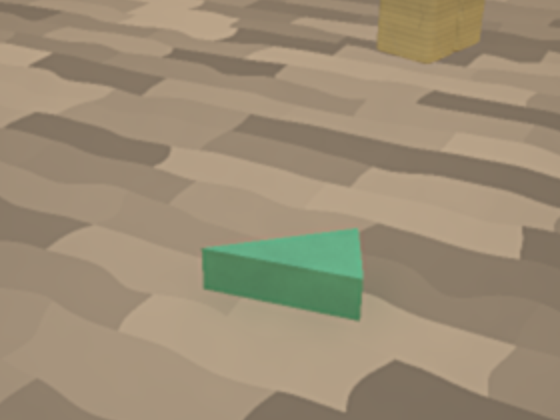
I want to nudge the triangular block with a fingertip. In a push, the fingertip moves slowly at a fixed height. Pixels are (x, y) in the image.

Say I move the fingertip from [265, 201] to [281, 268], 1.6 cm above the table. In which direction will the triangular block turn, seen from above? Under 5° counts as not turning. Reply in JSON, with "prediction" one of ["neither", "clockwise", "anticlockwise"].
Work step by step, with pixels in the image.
In the image, it goes mostly down.
The center of mass is at [306, 271]. Projected to the push's height, it's at [307, 260].
The push's line passes left of the center of mass.
Pushing down, left of the center of mass, turns it counterclockwise.
Answer: {"prediction": "anticlockwise"}
